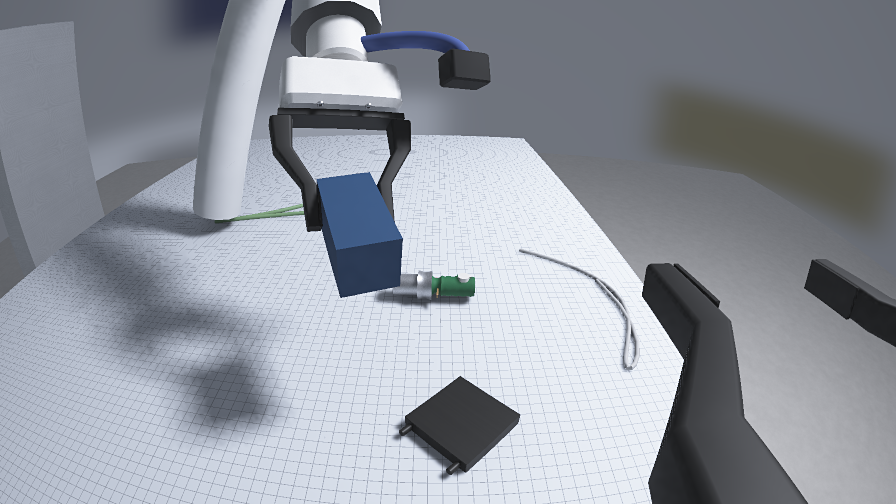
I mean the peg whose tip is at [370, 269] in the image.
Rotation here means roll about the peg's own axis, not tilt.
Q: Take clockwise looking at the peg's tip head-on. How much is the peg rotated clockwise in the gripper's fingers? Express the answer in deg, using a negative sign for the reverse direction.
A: -8

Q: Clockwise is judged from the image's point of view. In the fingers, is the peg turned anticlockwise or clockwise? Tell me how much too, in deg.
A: 8 degrees anticlockwise
